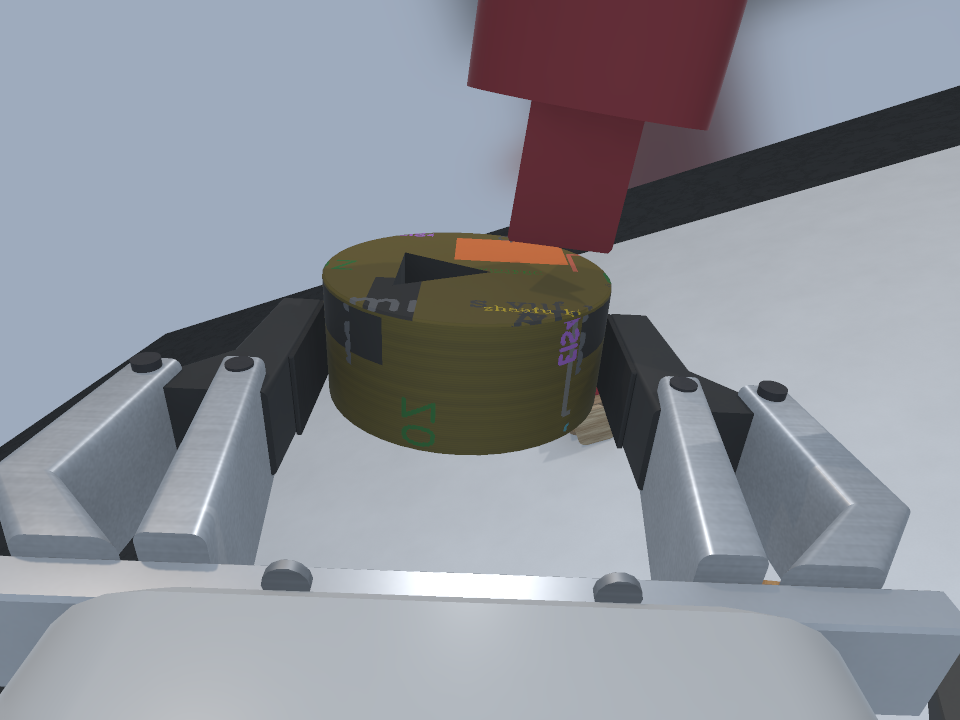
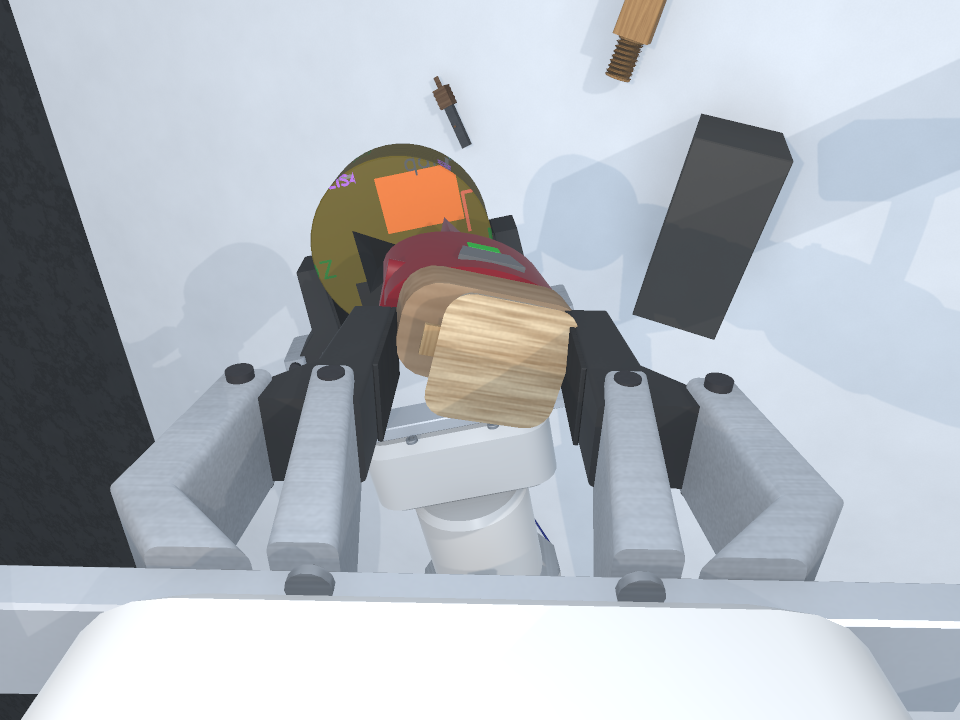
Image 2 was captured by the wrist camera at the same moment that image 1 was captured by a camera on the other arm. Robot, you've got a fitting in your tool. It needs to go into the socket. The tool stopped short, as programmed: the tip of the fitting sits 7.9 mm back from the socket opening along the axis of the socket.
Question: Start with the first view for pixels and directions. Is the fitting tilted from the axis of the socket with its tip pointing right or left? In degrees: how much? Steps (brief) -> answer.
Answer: Tip at (553, 239)
30 mm back along its center line: (586, 82)
If it were straight, that would be at (570, 80)
The difference has a component of 16.0 px right
At about 5.38 px/mm, that's 16.0 / 5.38 = 3.0 mm
Its back end leans asin(3.0 / 30) = 6° that way, so its tip points left
Answer: left, 6 degrees

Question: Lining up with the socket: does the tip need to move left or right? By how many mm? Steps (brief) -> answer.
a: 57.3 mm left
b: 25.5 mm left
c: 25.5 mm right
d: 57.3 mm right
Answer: Tip at (553, 239), socket at (430, 269)
Gap along the axis ≈ 7.9 mm
Pushed straight in, it lands at (549, 275)
Its miss has a component of 119.7 px right
Scale that way ≈ 4.69 px/mm
Offset = 119.7 / 4.69 = 25.5 mm
Answer: b

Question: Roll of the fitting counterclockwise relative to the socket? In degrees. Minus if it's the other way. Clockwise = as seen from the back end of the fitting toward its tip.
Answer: -25

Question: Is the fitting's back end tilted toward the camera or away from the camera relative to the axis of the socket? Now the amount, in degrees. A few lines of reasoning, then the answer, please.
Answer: If it were straight, the fitting would be seen about 75° from end-on
It's seen about 76° from end-on
Its back end leans 76 - 75 = 1° away from the camera, so its tip points toward the camera
Answer: away, 1 degree
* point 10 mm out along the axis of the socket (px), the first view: (430, 222)
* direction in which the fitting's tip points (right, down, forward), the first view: [-0.15, 0.89, 0.44]
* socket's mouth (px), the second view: (380, 259)
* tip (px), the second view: (454, 252)
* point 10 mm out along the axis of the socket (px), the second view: (377, 268)
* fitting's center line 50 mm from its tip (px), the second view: (477, 308)
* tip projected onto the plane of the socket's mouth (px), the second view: (454, 245)

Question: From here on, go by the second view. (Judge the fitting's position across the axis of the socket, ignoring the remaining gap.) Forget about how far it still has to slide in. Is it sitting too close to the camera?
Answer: Yes
